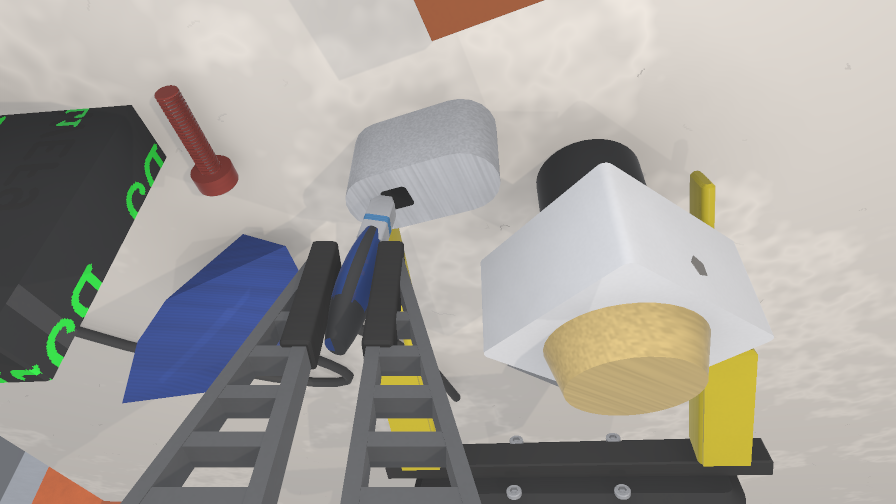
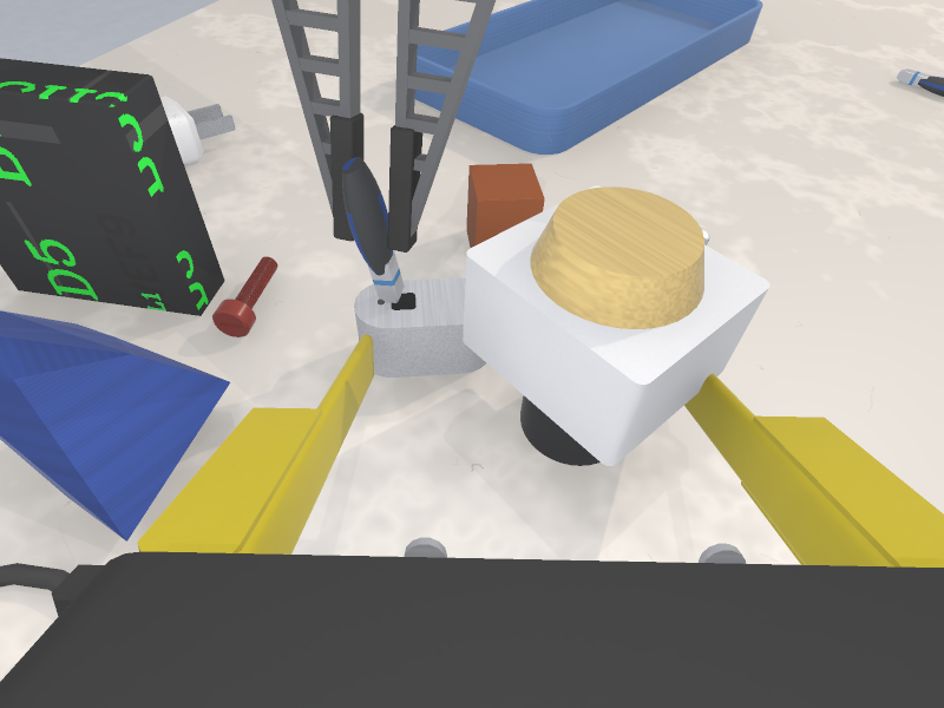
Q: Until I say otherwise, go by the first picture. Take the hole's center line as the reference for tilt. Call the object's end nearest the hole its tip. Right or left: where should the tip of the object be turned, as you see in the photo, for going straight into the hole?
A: left
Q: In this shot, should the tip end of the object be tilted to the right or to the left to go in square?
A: It should be tilted to the left.
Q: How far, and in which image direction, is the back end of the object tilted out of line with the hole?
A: 10° to the left
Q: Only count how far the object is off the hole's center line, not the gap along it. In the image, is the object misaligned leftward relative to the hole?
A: Yes
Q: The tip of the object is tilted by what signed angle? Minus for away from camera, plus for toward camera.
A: +3°
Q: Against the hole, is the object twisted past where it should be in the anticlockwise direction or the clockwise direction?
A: clockwise
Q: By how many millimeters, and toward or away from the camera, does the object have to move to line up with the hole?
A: 0.7 mm toward the camera.
